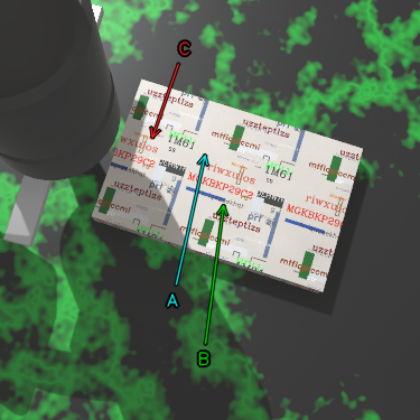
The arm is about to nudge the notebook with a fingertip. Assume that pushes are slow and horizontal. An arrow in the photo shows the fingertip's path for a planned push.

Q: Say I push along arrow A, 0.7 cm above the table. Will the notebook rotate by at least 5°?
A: Yes

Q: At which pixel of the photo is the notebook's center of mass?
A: (228, 184)

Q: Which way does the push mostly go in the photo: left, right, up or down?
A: up

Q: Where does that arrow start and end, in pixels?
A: From (176, 284) to (205, 155)
